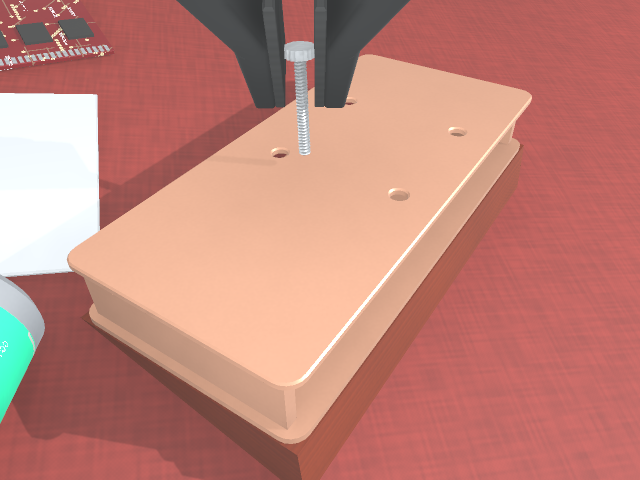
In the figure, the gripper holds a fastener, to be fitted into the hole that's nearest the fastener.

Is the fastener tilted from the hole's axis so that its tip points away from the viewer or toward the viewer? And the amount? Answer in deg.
4° toward
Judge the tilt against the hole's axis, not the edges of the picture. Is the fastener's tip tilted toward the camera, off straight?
Yes.
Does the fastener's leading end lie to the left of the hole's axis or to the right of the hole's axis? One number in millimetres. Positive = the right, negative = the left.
6
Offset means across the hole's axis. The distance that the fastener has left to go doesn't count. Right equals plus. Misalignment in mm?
6 mm
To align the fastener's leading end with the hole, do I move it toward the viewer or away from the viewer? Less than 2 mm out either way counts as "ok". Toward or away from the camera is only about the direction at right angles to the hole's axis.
away
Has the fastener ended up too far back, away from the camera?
No
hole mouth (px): (280, 152)
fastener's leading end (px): (304, 152)
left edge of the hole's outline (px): (271, 152)
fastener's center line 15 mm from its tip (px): (301, 95)
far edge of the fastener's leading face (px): (304, 150)
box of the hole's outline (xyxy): [271, 148, 288, 156]
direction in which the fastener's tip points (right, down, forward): [0.03, 0.80, 0.60]
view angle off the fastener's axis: 62°
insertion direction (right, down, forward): [0.02, 0.76, 0.65]
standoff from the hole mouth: 4 mm
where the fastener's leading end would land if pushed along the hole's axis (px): (305, 165)
